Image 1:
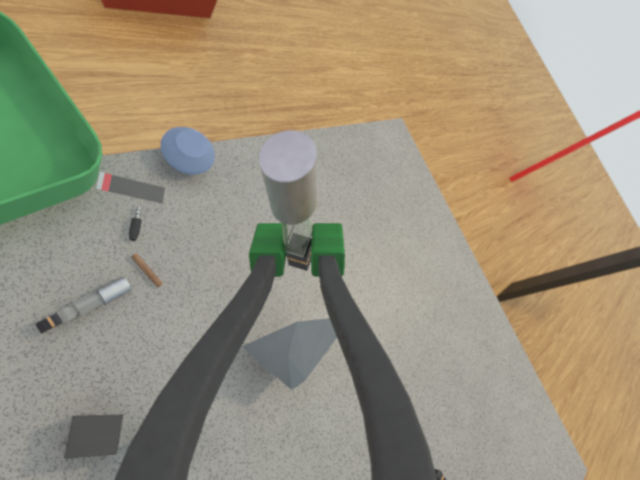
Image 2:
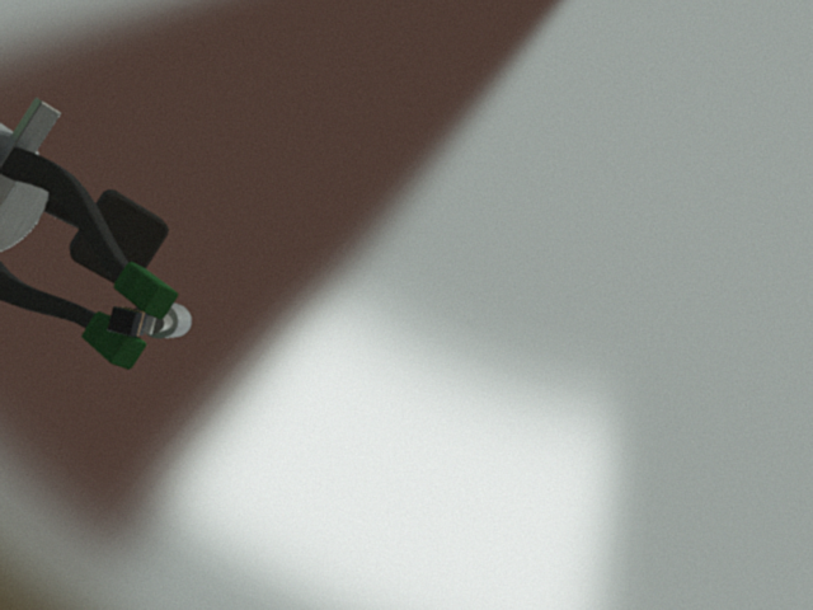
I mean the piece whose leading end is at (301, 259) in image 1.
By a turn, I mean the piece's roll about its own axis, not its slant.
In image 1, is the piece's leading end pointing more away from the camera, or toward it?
away

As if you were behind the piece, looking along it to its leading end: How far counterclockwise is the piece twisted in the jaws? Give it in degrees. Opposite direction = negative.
-18

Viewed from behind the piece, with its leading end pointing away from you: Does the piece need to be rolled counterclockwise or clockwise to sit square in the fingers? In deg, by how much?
counterclockwise, 18 degrees
